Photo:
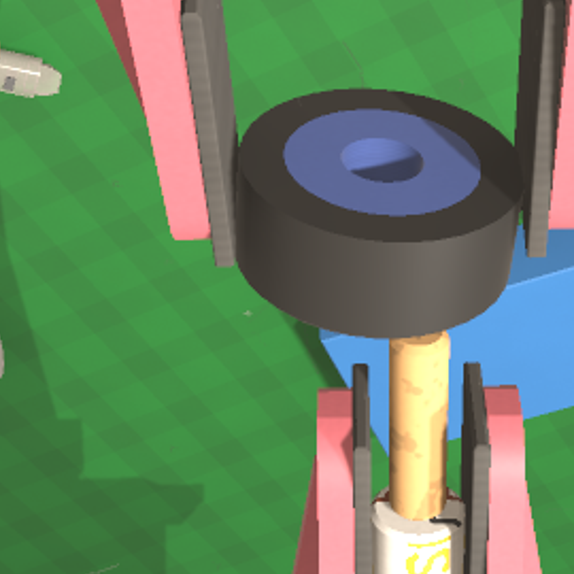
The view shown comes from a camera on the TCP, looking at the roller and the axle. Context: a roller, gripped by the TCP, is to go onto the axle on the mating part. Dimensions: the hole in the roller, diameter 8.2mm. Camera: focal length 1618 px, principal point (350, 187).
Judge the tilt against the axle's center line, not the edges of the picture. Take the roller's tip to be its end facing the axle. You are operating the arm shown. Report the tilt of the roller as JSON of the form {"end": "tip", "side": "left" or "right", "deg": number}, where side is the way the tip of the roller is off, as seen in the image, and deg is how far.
{"end": "tip", "side": "left", "deg": 5.7}
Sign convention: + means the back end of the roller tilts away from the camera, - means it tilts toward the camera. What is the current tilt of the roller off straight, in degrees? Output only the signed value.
-2.9
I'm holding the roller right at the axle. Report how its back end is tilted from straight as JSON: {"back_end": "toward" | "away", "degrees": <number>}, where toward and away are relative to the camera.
{"back_end": "toward", "degrees": 2.9}
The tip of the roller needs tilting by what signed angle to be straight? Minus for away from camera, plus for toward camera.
+2.9°
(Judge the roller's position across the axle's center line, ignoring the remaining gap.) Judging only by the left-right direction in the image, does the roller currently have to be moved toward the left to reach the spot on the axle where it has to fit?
No
